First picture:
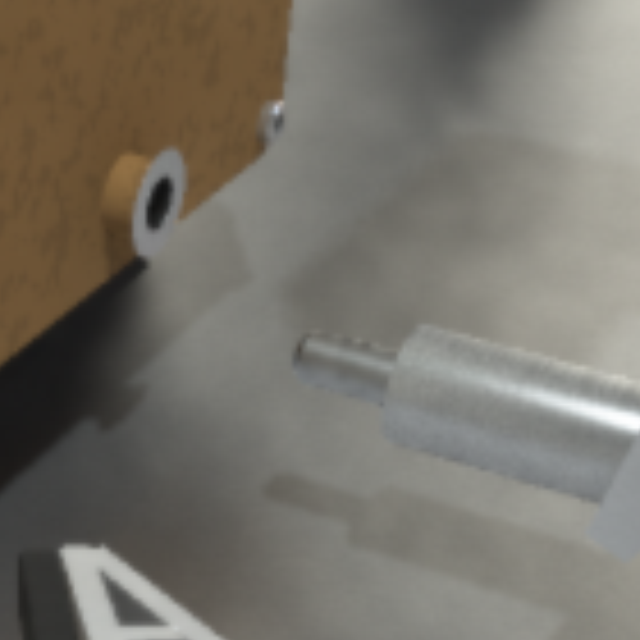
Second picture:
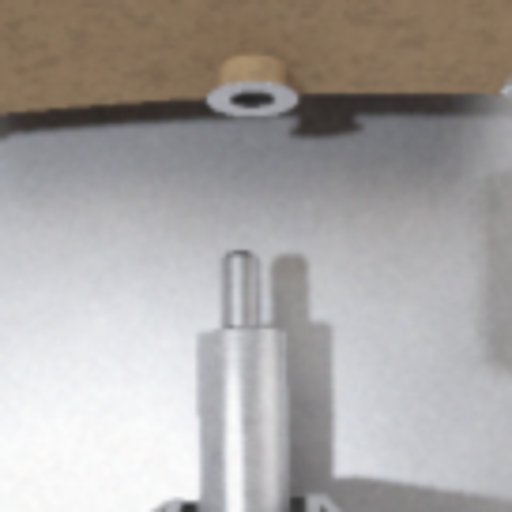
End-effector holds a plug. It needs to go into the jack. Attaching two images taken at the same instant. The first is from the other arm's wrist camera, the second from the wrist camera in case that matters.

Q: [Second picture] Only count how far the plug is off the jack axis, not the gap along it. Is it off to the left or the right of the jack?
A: left
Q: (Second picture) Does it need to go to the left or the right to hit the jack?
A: right
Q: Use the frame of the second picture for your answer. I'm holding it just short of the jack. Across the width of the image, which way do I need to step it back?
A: To the right.
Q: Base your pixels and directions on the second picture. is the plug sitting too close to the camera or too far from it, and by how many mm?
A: too far from the camera, 11 mm
